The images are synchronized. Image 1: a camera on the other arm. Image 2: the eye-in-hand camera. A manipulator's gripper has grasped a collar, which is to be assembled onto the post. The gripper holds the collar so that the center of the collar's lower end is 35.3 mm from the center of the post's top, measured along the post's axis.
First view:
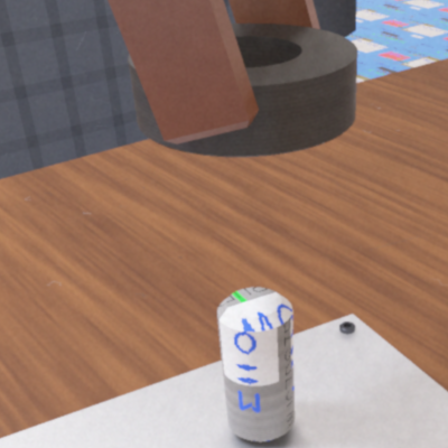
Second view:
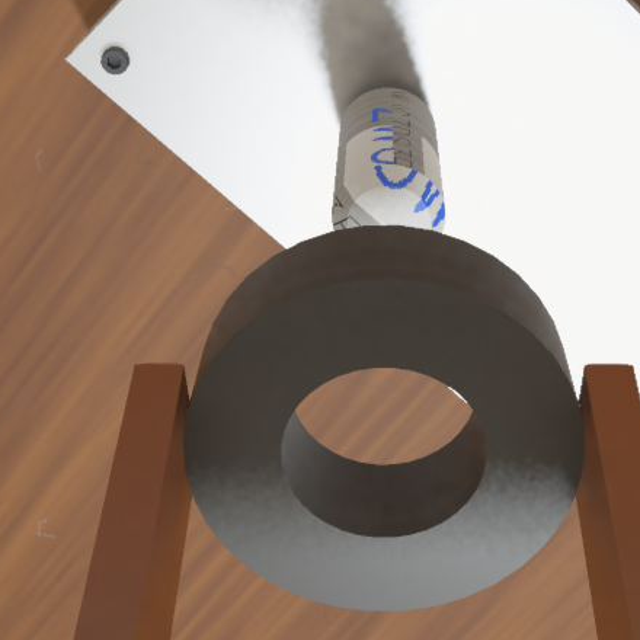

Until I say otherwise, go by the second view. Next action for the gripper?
It's lined up and straight, so push it straight on.
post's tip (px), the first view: (254,301)
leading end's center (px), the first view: (247,116)
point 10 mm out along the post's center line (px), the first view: (251,255)
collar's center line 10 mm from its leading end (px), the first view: (243,51)
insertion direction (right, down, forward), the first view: [0.01, 0.78, 0.62]
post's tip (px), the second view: (388,223)
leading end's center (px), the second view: (383,387)
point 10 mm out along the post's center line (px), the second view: (388,262)
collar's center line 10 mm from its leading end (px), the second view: (384,455)
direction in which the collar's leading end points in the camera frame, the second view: [0.00, -0.34, 0.94]
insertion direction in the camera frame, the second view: [0.00, -0.34, 0.94]
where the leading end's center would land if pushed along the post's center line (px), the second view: (383,220)
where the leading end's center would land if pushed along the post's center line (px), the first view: (257,300)
